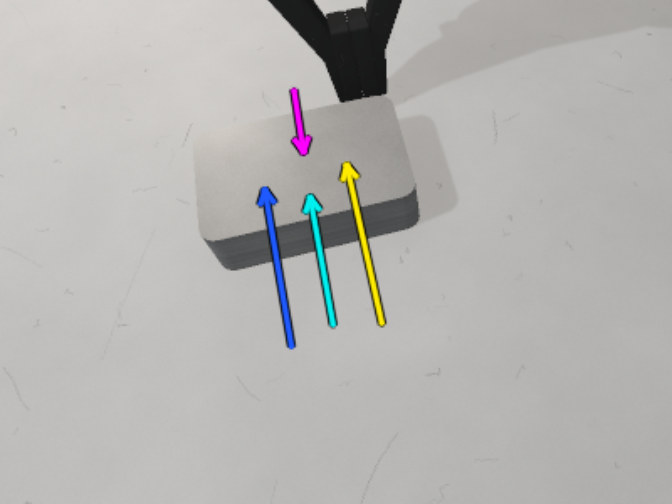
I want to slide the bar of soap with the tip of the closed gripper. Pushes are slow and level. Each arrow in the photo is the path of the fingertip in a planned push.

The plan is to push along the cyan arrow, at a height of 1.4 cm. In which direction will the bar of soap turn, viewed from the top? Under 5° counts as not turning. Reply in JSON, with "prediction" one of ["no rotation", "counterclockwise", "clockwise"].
{"prediction": "no rotation"}
